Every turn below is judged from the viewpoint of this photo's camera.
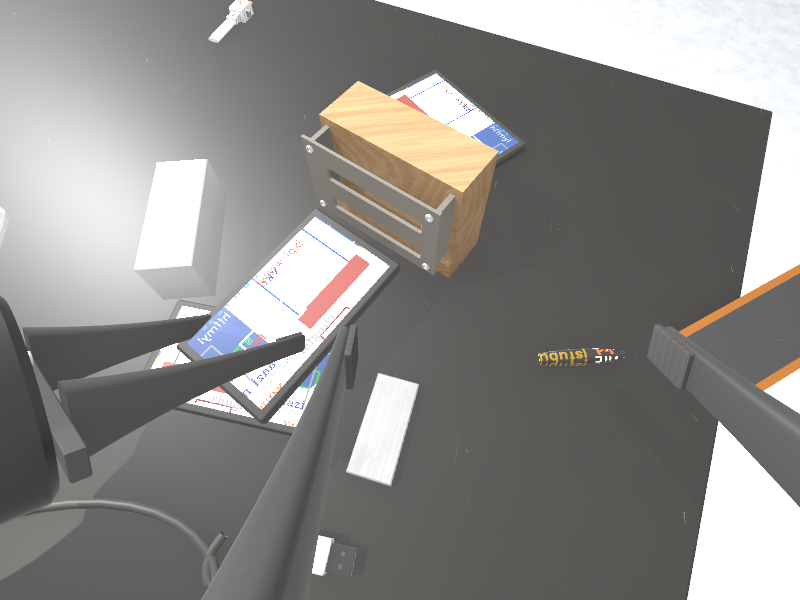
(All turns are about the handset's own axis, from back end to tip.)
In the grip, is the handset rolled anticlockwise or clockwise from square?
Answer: Clockwise
